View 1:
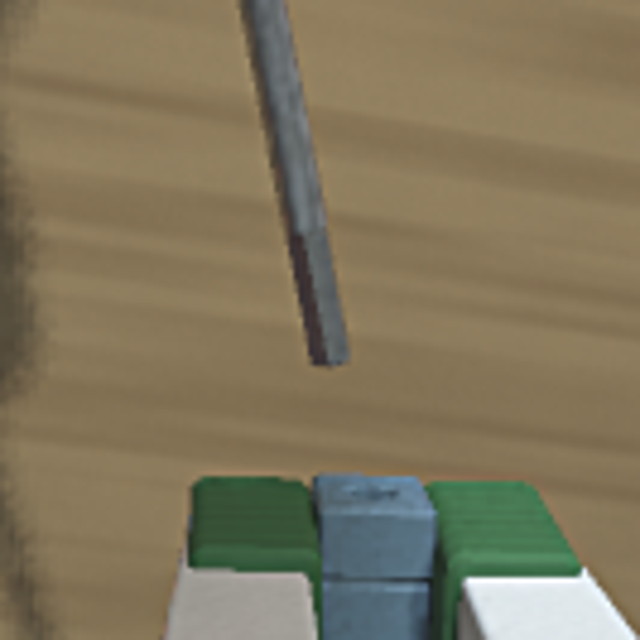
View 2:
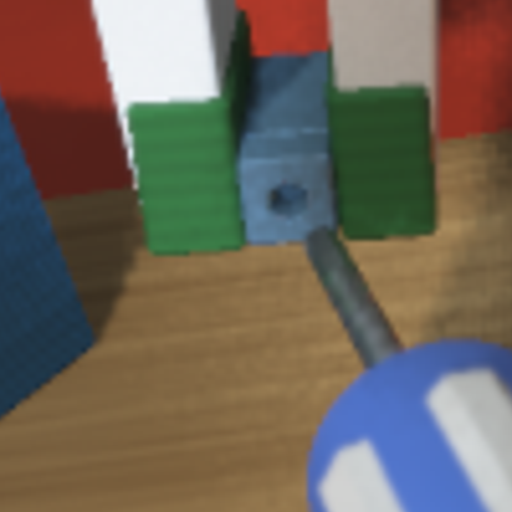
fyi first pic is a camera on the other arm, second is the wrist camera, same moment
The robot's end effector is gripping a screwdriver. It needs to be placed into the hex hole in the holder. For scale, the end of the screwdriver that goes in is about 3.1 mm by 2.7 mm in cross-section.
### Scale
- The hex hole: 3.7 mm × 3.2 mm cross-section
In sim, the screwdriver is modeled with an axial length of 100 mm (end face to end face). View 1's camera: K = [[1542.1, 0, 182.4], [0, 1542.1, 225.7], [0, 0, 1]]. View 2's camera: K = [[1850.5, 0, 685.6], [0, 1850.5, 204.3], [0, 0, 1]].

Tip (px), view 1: [331, 360]
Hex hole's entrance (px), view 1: [371, 491]
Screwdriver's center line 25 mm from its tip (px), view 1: [264, 10]
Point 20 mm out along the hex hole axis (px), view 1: [380, 213]
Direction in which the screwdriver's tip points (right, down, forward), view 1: [0.20, 0.94, 0.26]
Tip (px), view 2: [321, 242]
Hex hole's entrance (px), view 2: [288, 202]
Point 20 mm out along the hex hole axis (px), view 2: [278, 321]
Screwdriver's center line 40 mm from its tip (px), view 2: [433, 446]
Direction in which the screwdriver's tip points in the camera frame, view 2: [-0.36, -0.31, 0.88]
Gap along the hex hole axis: 0.010 m
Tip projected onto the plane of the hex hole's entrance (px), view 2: [323, 188]
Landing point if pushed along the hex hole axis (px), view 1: [327, 495]

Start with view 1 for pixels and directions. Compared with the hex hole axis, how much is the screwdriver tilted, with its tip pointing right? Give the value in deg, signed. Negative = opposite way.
11.6

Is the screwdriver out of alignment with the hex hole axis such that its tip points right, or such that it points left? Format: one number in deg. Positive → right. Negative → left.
11.6

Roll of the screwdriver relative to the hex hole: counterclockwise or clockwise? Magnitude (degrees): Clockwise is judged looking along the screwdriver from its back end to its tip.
Hard to tell from this view: somewhere between 29.0 degrees clockwise and 9.0 degrees counterclockwise. I'd look again from closer, or from another side.

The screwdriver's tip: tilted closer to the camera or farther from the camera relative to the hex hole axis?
Farther

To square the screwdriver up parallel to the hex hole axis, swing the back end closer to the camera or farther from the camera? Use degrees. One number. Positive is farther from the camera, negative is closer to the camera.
9.6

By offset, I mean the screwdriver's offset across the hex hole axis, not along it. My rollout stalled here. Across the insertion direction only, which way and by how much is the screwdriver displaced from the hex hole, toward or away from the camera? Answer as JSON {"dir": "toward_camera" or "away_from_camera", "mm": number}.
{"dir": "toward_camera", "mm": 1}

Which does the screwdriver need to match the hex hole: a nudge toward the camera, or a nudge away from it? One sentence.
It needs a nudge away from the camera.

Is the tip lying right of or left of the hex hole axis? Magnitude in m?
Left, 0.003 m
